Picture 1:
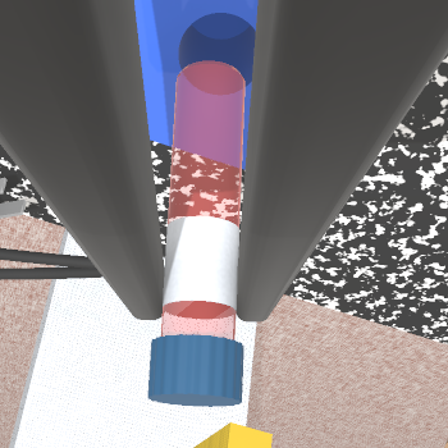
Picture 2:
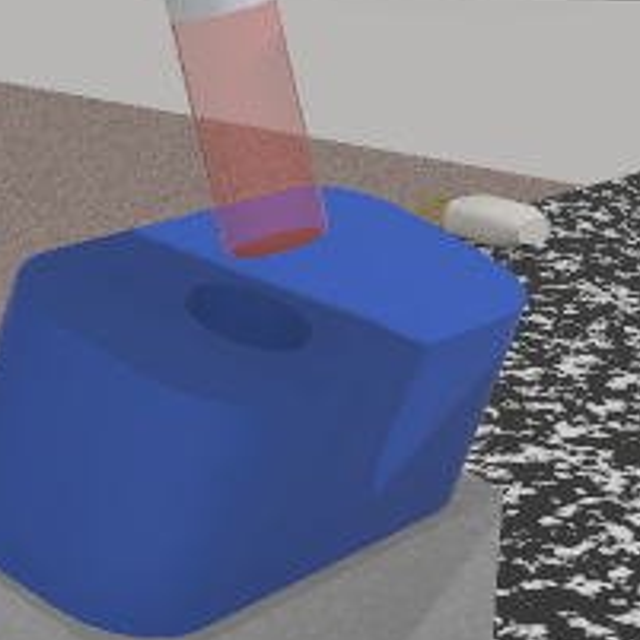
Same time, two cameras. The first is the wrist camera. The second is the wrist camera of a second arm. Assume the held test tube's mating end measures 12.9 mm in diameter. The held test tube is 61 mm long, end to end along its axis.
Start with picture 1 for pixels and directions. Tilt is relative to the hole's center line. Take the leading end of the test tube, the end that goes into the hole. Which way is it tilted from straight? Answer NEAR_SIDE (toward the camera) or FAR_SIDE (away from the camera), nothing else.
NEAR_SIDE

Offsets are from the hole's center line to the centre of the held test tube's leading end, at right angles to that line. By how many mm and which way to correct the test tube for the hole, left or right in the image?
1.7 mm right
